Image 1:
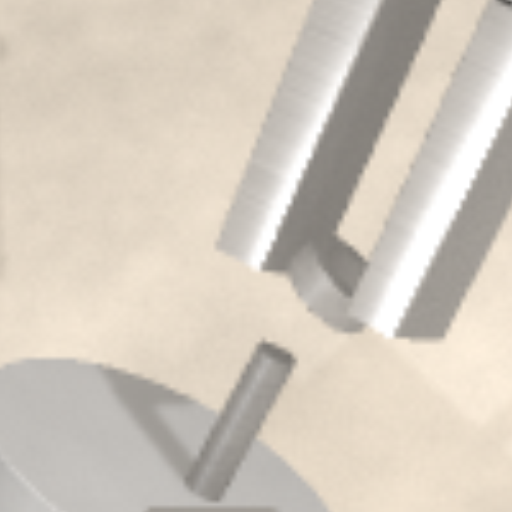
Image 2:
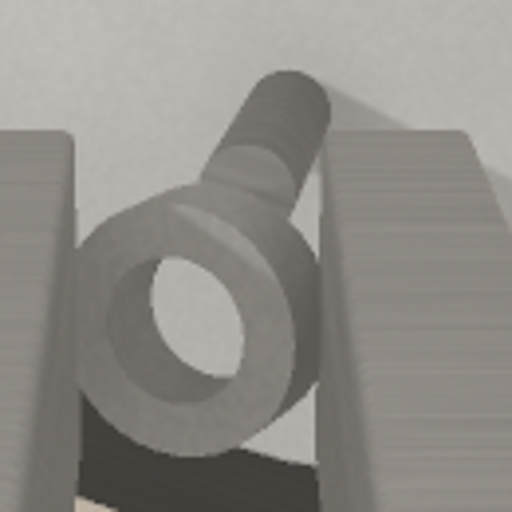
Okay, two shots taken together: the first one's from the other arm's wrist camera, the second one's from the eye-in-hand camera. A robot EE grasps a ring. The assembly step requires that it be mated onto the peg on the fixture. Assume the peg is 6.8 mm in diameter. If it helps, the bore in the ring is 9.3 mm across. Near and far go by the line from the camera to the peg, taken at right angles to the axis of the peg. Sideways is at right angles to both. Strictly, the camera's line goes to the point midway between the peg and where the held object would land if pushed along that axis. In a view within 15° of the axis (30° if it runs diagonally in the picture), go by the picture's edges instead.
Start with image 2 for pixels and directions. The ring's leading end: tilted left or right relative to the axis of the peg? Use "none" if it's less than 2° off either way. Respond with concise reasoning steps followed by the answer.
Leading end at (217, 305)
10 mm back along its center line: (145, 348)
If it were straight, that would be at (193, 354)
The difference has a component of 46.6 px left
At about 16.86 px/mm, that's 46.6 / 16.86 = 2.8 mm
Its back end leans asin(2.8 / 10) = 16° that way, so its leading end points right
So: Right
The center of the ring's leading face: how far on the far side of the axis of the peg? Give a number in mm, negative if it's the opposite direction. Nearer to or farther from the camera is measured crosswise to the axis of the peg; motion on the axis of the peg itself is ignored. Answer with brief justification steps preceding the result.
Image 2: leading end at (217, 305), peg at (246, 193)
Image 1: leading end at (324, 295), peg at (277, 353)
Let g be the gap along the axis, d the offset away from image 2's camera, and s the offset to the right in image 2
s ≈ 1.6 mm
In image 2 it looks 7.2 mm out along the axis: 0.27 g + 0.96 d - 0.02 s = 7.2
In image 1 it looks 11.6 mm out along the axis: 0.94 g + 0.24 d + 0.24 s = 11.6
Solving: g = 10.8 mm, d = 4.5 mm
So: 4.5
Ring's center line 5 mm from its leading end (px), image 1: (345, 275)
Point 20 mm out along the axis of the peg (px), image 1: (336, 247)
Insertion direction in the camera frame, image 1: [-0.49, 0.79, 0.37]
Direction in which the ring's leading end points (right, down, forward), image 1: [-0.70, 0.58, 0.42]
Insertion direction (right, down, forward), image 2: [0.15, -0.24, 0.96]
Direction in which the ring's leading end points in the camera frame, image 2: [0.44, -0.21, 0.88]
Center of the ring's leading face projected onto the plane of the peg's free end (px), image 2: (238, 260)
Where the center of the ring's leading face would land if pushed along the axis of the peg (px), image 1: (292, 351)
